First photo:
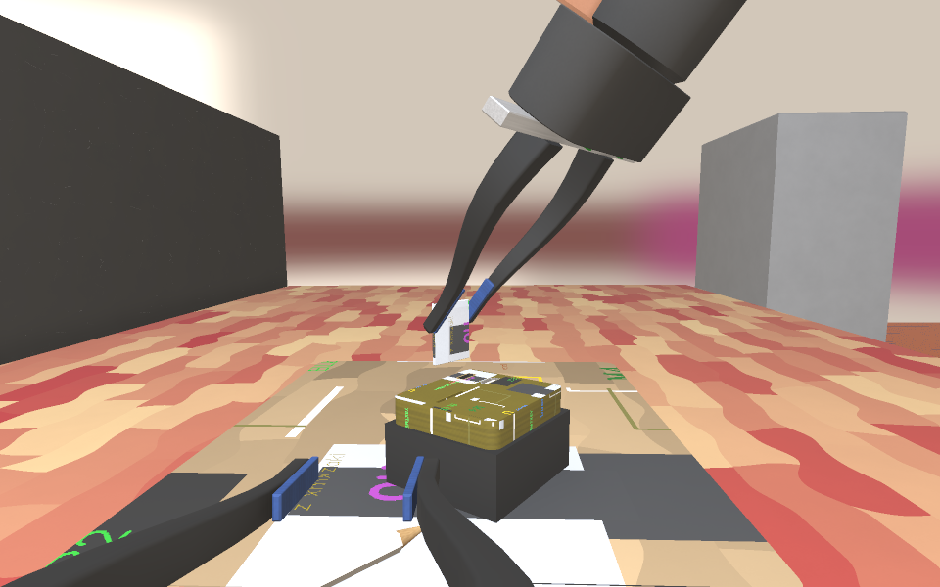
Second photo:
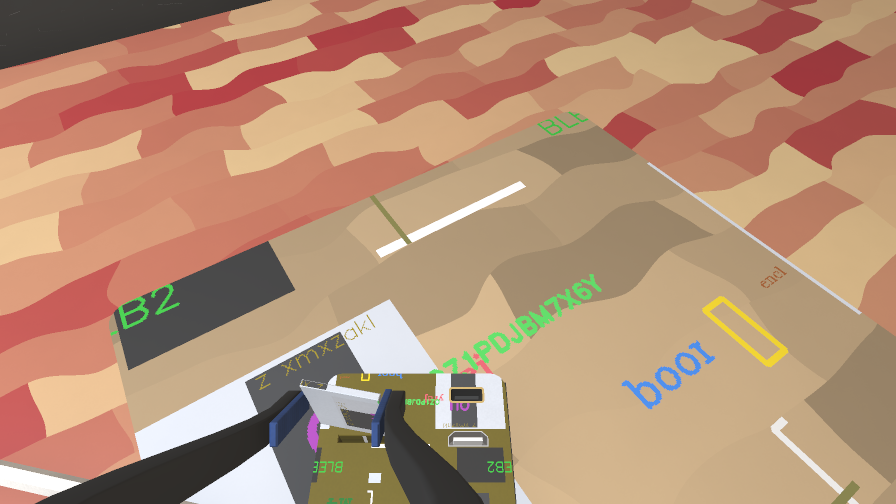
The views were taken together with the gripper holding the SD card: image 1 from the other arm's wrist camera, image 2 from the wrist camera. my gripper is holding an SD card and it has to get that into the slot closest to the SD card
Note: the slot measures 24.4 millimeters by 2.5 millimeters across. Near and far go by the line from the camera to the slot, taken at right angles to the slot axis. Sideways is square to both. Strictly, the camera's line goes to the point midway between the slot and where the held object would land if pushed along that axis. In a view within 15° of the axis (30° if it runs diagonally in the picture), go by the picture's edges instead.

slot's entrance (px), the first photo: [451, 396]
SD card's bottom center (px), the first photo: [451, 361]
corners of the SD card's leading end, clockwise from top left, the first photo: [432, 364], [466, 357], [469, 357], [435, 365]
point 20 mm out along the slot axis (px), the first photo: [450, 360]
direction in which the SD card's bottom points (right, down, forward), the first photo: [0.01, 0.99, 0.13]
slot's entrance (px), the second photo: [370, 438]
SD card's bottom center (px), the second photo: [355, 427]
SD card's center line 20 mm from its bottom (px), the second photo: [346, 405]
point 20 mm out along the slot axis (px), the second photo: [363, 419]
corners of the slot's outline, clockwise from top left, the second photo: [338, 435], [402, 435], [402, 442], [338, 442]
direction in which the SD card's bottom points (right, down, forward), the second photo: [0.00, 0.63, 0.77]
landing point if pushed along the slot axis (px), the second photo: [362, 445]
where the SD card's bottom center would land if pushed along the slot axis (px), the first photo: [451, 398]
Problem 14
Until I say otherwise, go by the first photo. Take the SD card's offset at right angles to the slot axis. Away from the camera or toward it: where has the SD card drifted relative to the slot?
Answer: Toward it
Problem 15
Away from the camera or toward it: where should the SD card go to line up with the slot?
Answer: Away from it
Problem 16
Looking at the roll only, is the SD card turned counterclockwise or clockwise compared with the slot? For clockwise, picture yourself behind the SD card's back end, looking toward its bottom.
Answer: clockwise
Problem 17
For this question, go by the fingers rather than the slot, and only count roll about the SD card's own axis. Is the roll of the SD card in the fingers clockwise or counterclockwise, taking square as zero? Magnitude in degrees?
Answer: 11 degrees clockwise
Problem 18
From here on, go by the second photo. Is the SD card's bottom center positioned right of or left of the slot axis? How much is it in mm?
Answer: 3.5 mm left
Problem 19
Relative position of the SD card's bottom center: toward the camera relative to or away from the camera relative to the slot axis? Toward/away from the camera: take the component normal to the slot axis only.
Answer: toward
